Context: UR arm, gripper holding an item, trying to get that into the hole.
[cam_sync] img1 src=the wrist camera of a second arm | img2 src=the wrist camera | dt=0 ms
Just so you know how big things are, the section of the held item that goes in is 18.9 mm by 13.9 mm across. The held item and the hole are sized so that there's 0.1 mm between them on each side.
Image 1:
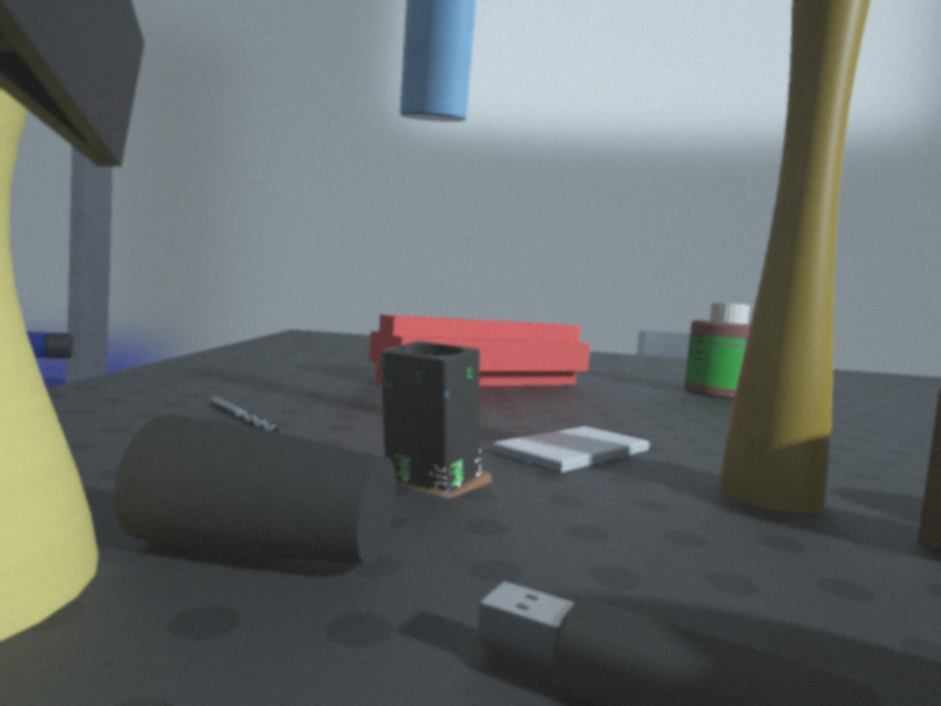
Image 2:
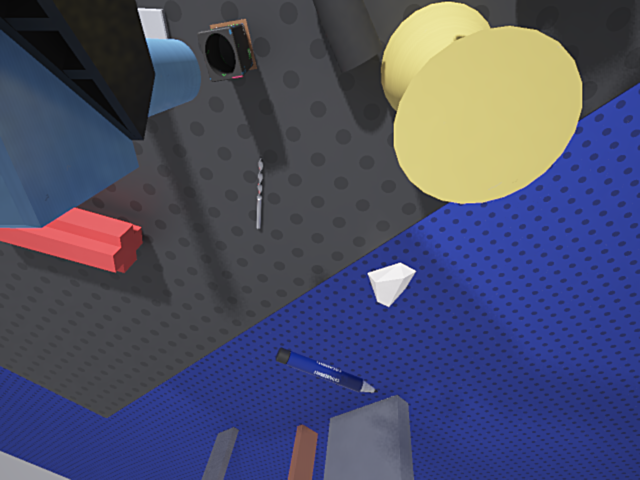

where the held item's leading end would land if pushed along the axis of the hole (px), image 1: [436, 350]
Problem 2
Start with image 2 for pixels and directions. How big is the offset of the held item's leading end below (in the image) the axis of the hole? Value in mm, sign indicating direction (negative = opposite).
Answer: -1.9
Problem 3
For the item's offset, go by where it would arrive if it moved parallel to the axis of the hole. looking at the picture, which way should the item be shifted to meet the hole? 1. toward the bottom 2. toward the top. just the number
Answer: 1
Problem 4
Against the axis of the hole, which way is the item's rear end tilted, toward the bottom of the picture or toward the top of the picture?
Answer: up
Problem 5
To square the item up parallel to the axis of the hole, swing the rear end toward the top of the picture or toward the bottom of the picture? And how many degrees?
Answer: down, 5.7°
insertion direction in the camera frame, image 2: [-0.01, -0.57, 0.82]
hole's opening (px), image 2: [220, 55]
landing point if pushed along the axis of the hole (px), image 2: [219, 51]
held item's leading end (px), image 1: [432, 118]
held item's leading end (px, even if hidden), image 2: [180, 71]
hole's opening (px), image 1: [430, 349]
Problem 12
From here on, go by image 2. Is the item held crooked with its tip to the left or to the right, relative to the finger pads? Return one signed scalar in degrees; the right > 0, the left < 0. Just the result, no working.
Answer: 0.9
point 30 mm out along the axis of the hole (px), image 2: [204, 65]
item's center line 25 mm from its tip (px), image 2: [146, 77]
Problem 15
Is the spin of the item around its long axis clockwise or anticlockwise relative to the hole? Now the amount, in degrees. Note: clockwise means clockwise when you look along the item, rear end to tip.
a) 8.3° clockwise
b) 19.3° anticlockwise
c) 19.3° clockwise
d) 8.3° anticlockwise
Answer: a
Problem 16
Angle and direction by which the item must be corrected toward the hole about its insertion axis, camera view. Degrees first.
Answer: 8.3° counterclockwise
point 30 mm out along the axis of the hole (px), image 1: [428, 234]
